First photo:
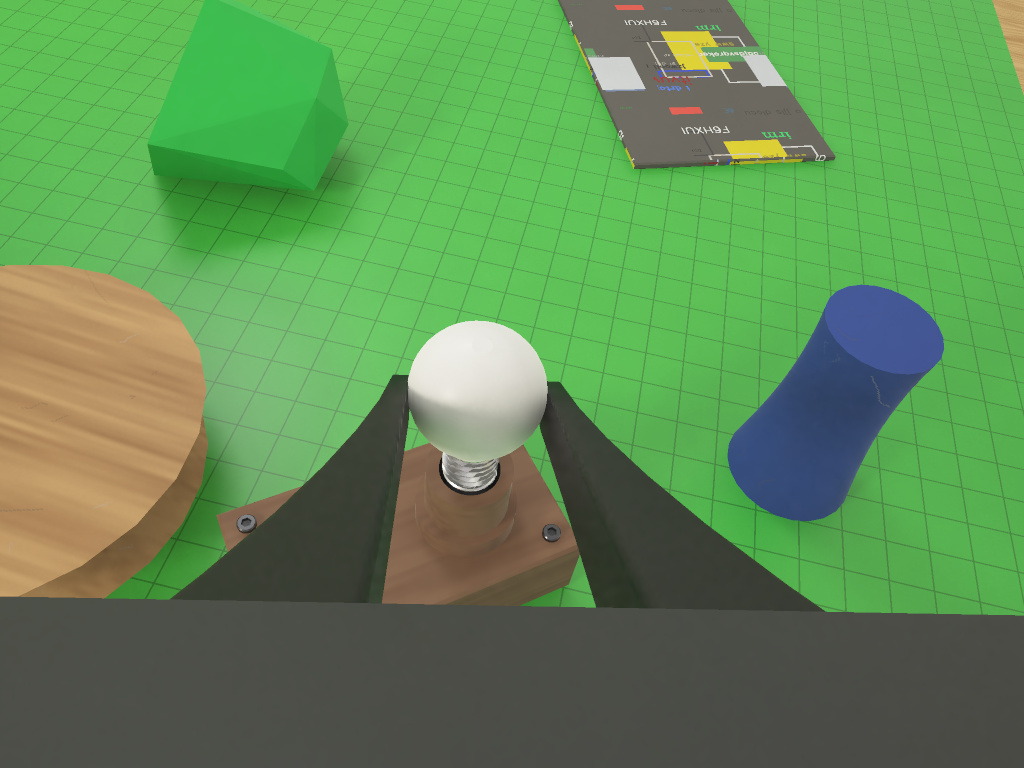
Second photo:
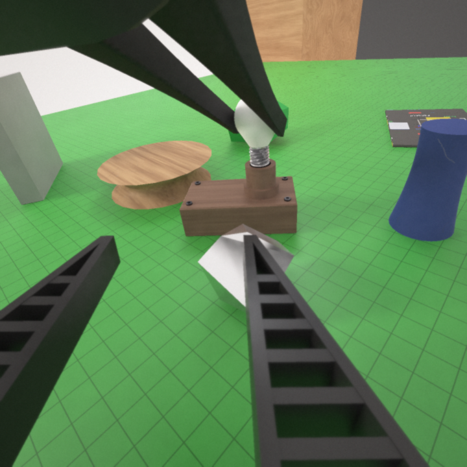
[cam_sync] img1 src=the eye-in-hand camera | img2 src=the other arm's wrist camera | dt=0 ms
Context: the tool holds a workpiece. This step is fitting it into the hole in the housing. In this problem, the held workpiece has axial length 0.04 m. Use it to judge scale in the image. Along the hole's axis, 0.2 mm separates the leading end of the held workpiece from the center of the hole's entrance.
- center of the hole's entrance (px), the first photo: [469, 468]
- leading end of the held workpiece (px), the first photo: [469, 469]
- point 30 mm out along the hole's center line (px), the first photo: [479, 381]
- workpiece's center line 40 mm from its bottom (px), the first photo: [482, 346]
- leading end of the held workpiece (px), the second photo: [259, 163]
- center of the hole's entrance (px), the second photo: [260, 163]
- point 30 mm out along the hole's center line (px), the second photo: [257, 112]
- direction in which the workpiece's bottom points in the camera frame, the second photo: [0.10, 0.81, 0.58]
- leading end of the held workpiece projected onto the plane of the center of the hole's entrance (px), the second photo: [259, 163]
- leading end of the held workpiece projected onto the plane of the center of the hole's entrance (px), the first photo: [469, 469]
